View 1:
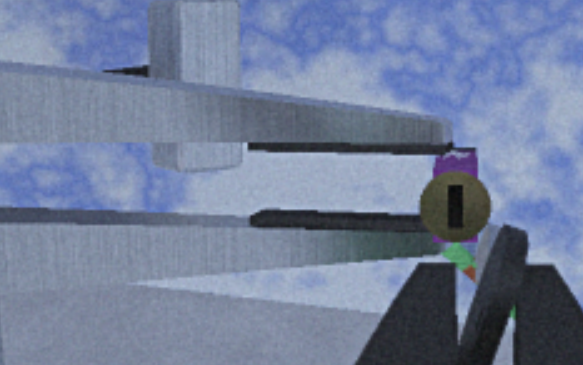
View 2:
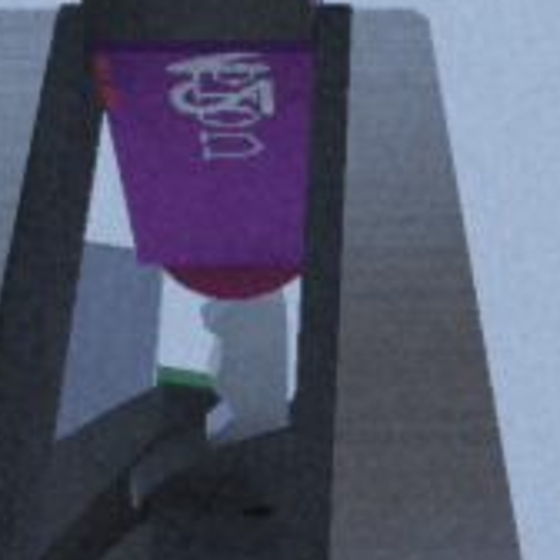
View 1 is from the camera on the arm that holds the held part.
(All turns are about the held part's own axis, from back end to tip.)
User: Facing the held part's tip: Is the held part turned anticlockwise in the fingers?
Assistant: Yes
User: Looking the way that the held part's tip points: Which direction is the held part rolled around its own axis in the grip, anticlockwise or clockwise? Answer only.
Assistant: Clockwise
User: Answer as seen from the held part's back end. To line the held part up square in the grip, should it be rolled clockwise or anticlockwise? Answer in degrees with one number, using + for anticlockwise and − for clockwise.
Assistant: +19
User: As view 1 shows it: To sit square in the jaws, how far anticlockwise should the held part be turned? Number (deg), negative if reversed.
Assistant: +19
